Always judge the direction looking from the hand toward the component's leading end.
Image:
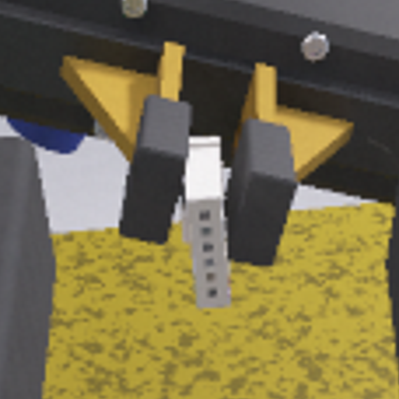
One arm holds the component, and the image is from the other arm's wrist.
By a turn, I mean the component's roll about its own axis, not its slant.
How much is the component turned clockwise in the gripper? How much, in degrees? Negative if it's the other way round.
+19
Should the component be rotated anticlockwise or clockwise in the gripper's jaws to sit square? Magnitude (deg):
anticlockwise, 19°
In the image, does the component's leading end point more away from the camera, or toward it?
toward
